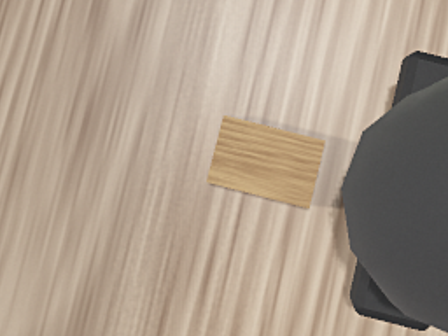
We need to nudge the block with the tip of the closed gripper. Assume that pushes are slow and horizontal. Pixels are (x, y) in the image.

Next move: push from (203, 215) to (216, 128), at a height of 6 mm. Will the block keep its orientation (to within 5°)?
No.

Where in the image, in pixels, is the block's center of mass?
(266, 160)
